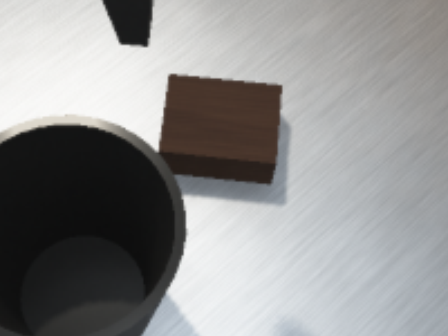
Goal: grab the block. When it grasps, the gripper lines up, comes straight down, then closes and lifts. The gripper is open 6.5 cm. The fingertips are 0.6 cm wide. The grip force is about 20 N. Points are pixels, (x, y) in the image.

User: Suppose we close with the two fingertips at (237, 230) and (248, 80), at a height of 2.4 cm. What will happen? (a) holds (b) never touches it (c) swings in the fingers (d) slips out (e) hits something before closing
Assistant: b
